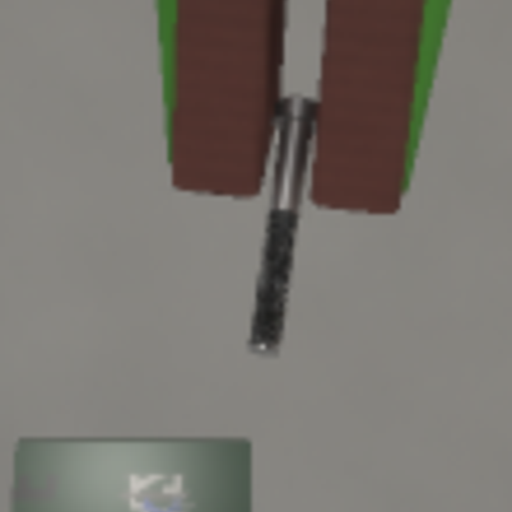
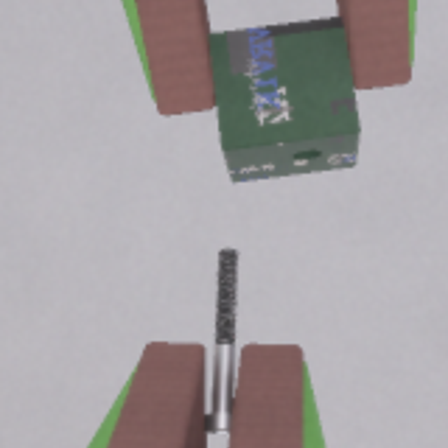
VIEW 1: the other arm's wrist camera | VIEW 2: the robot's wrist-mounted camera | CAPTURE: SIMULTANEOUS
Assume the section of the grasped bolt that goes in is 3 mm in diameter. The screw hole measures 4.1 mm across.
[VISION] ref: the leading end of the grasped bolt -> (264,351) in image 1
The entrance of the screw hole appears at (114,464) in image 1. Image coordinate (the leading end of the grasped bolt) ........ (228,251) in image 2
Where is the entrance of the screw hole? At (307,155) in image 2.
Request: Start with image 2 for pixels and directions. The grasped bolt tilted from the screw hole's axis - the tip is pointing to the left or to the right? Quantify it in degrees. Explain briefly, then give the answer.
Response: Tip at (228,251)
20 mm back along its center line: (222,400)
If it were straight, that would be at (245,400)
The difference has a component of 21.5 px to the left
At about 7.66 px/mm, that's 21.5 / 7.66 = 2.8 mm
Its rear end leans asin(2.8 / 20) = 8° that way, so its tip points to the right
So: right, 8°

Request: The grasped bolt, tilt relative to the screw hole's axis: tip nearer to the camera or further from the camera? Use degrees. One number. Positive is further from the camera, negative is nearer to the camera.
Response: 5

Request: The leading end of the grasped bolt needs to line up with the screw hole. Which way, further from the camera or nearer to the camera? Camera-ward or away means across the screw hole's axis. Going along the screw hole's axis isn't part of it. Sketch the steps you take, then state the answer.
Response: Image 2: tip at (228,251), screw hole at (307,155)
Image 1: tip at (264,351), screw hole at (114,464)
Let g be the gap along the axis, d the offset away from image 2's camera, and s the offset to the right in image 2
s ≈ -12.5 mm
In image 2 it looks 11.6 mm out along the axis: 0.96 g + 0.29 d + 0.01 s = 11.6
In image 1 it looks 10.1 mm out along the axis: 0.96 g - 0.28 d - 0.03 s = 10.1
Solving: g = 11.2 mm, d = 3.5 mm
So: nearer
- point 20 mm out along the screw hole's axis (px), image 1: (122,245)
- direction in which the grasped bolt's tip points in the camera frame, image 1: [-0.14, 0.92, -0.36]
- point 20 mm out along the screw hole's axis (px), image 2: (327,298)
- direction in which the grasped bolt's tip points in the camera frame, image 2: [0.02, -0.91, 0.42]
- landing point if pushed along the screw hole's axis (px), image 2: (220,173)
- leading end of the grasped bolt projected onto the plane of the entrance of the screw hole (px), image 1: (264,475)

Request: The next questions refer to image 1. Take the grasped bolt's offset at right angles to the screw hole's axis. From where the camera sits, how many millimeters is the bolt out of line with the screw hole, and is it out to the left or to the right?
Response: 12.7 mm, to the right

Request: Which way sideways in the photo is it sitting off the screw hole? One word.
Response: right
